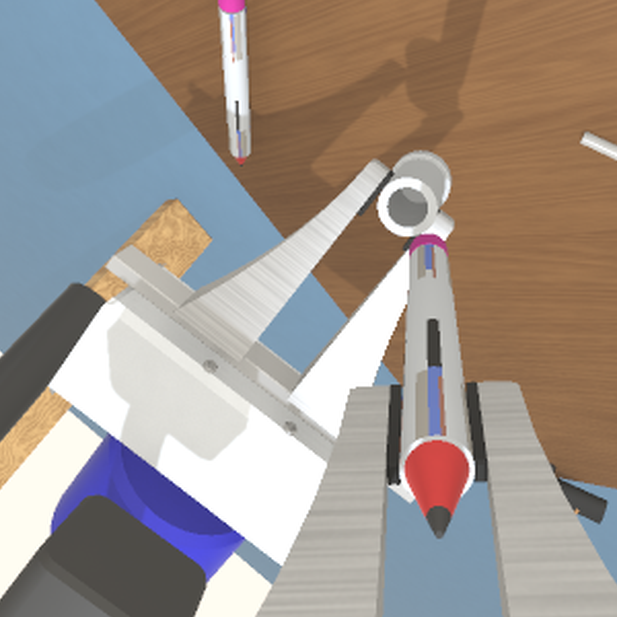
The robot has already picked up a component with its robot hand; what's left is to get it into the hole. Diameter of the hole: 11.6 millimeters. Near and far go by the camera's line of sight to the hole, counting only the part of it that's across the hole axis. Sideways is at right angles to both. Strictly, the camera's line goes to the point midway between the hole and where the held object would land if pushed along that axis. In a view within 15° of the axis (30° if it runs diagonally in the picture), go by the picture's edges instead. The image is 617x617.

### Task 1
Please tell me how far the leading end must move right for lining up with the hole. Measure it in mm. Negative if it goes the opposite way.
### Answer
-9.8

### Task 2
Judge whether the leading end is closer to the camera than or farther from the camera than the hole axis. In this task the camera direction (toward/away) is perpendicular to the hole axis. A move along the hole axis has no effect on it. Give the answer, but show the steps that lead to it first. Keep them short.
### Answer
Leading end at (428, 250), hole at (407, 207)
Gap along the axis ≈ 3.1 mm
Pushed straight in, it lands at (429, 246)
Its miss has a component of 28.4 px farther from the camera
Scale that way ≈ 3.43 px/mm
Offset = 28.4 / 3.43 = 8.3 mm
Answer: Farther
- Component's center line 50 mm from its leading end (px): (431, 323)
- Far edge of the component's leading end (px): (423, 263)
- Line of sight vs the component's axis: 17 deg
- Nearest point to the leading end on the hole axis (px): (406, 210)
